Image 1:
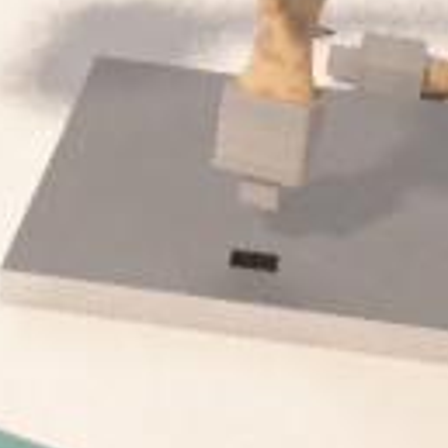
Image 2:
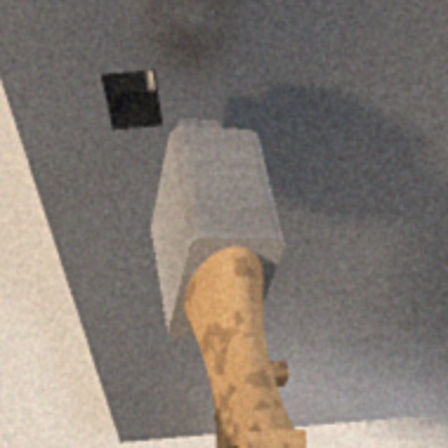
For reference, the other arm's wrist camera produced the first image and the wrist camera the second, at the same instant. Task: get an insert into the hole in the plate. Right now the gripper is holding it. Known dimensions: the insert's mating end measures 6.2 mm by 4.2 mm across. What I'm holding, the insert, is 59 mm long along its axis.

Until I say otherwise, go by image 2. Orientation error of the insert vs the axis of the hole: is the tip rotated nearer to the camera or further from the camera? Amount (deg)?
Nearer, 0.8°

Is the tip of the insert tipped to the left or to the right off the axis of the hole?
Left

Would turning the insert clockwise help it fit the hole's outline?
No.

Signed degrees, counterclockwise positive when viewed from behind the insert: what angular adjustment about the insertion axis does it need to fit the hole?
+15.3

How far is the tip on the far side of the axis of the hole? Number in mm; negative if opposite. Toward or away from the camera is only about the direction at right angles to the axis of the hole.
-1
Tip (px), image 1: x=260, y=202
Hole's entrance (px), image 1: x=254, y=260
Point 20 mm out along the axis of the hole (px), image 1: x=267, y=147
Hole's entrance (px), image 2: x=133, y=101
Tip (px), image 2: x=193, y=141
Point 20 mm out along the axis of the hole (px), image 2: x=137, y=247
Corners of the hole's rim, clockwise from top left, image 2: x=103, y=76, x=152, y=72, x=160, y=124, x=114, y=128
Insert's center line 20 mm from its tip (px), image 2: x=224, y=298
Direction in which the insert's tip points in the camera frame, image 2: [-0.18, -0.87, 0.46]
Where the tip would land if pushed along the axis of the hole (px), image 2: x=190, y=93
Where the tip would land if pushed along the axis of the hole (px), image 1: x=256, y=241
